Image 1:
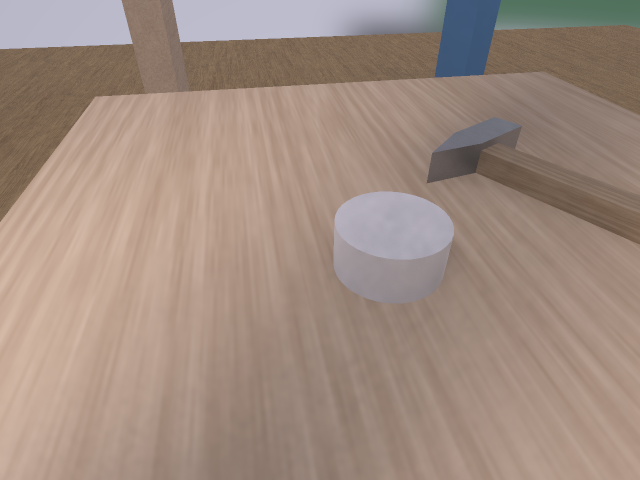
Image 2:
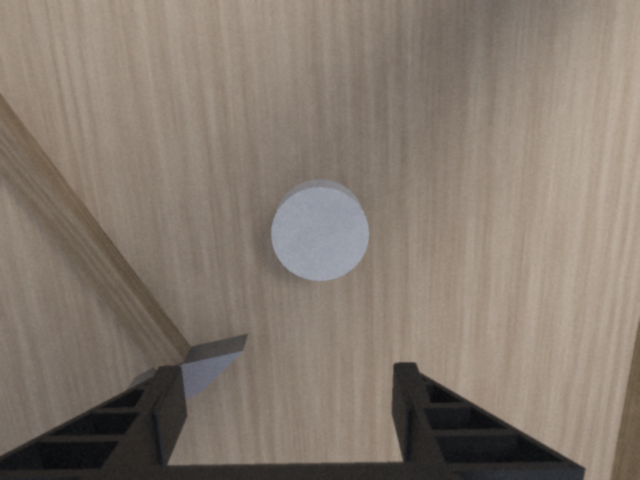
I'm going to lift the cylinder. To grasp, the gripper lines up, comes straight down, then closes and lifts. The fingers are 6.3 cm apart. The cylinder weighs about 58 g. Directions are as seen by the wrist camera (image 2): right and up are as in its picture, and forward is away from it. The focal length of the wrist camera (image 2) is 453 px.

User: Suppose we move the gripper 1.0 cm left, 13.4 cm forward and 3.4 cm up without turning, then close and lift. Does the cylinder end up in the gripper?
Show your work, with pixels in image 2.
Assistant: Open fingertips: (234, 259) and (339, 258)
Their height above the table: 1.8 cm
Way in: a finger hits the cylinder at (341, 275).
Answer: No.

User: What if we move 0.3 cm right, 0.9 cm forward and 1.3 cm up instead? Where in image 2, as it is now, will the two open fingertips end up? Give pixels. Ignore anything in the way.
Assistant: (203, 342) and (397, 340)
